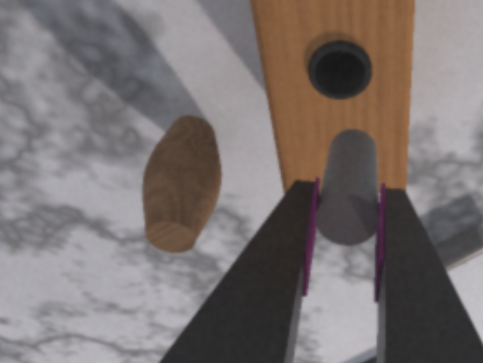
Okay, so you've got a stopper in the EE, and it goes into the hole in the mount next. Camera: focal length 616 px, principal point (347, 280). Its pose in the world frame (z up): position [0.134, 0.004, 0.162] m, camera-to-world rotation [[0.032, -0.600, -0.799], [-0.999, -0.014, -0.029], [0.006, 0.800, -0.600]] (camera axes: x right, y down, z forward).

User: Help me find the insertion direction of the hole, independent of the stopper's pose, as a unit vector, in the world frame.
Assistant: [0.00, 0.00, -1.00]
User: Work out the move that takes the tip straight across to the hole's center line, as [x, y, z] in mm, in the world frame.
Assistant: [6.6, 3.1, 0.0]
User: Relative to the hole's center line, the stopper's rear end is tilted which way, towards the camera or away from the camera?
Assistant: towards
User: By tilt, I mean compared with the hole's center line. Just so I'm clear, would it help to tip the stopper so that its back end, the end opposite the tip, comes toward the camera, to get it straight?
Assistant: No
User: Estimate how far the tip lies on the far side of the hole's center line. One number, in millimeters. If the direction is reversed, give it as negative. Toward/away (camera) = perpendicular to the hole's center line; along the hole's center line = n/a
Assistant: 6.7
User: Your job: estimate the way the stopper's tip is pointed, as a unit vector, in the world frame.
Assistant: [-0.19, -0.06, -0.98]
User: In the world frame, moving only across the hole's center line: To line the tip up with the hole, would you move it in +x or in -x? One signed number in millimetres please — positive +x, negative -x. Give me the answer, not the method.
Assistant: 6.6
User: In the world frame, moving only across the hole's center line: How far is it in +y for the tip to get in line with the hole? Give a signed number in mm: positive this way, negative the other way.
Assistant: 3.1
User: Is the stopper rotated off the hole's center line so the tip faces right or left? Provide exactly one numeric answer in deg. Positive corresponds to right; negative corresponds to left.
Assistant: 3
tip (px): (353, 150)
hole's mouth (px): (340, 73)
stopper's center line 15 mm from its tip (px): (349, 186)
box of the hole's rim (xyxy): [314, 51, 365, 95]
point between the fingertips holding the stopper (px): (348, 202)
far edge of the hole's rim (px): (340, 95)
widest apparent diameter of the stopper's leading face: 47 px
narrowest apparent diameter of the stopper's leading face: 41 px
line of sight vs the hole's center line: 35°
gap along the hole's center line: 19.3 mm
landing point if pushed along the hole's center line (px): (352, 97)
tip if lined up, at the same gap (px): (340, 126)
